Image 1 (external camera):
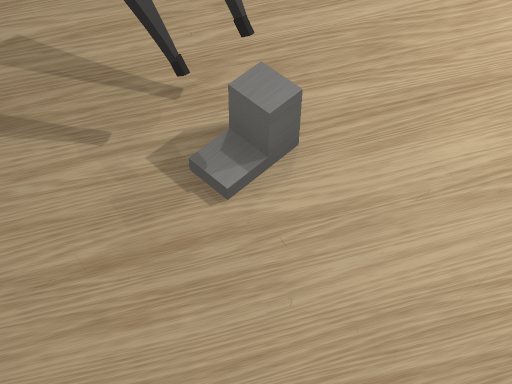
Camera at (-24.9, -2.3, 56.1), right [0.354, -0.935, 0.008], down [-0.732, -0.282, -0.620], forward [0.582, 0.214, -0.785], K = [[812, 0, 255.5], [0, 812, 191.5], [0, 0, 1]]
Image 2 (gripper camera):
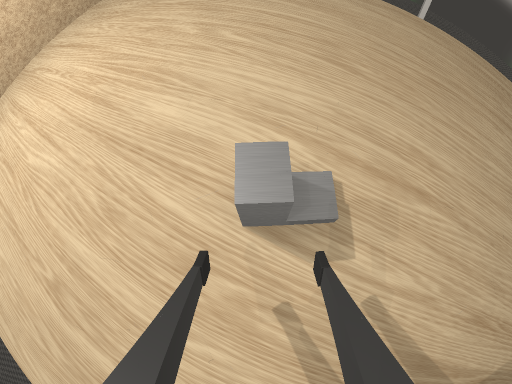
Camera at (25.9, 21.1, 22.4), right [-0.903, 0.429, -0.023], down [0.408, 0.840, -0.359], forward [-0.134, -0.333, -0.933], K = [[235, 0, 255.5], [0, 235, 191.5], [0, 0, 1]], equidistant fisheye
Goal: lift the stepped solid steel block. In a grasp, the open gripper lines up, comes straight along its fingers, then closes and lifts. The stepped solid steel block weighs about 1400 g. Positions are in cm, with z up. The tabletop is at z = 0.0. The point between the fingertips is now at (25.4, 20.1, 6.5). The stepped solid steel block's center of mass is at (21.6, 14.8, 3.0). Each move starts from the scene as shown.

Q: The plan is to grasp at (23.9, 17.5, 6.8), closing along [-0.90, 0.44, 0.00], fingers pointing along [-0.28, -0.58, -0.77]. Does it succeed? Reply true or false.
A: false

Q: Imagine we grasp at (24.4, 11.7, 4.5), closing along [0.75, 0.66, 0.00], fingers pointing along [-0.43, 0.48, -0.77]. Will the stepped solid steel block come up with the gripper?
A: No

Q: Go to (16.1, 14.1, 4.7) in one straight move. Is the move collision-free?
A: No

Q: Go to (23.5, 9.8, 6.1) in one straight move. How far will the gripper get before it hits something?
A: About 5.0 cm
